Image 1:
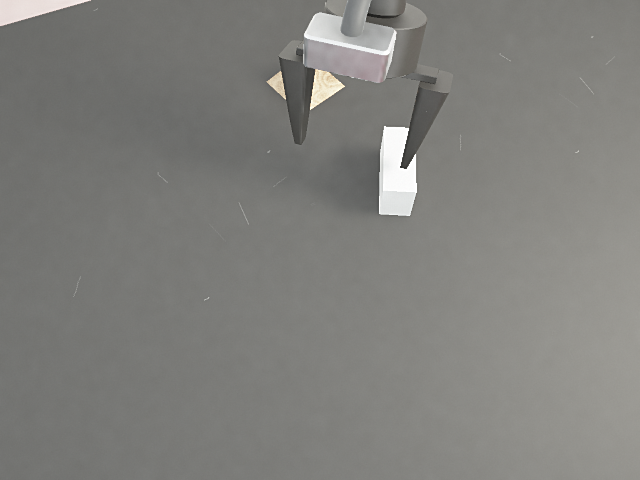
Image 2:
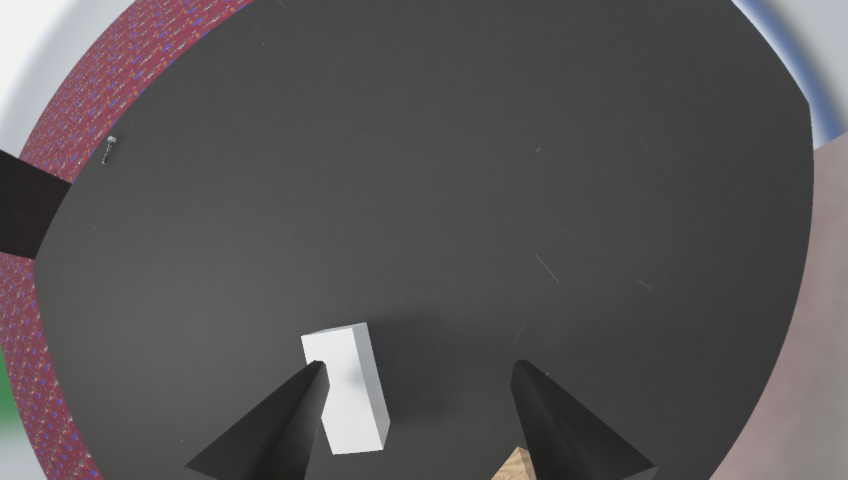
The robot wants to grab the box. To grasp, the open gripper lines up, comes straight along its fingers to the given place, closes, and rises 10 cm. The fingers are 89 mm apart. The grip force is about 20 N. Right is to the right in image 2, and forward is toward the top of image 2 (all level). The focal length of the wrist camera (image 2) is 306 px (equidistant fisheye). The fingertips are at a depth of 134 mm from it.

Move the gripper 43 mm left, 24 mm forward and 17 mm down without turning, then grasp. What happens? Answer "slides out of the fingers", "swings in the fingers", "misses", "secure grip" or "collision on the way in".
secure grip

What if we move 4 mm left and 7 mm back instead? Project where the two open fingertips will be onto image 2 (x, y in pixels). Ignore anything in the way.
(320, 386) and (503, 387)

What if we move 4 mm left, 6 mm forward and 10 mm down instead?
(326, 357) and (499, 358)

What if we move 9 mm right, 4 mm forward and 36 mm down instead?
(360, 354) and (509, 352)

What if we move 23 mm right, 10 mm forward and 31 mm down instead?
(382, 346) and (534, 341)

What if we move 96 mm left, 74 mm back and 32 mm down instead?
(222, 443) and (339, 467)

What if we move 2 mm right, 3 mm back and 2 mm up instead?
(330, 381) and (517, 380)
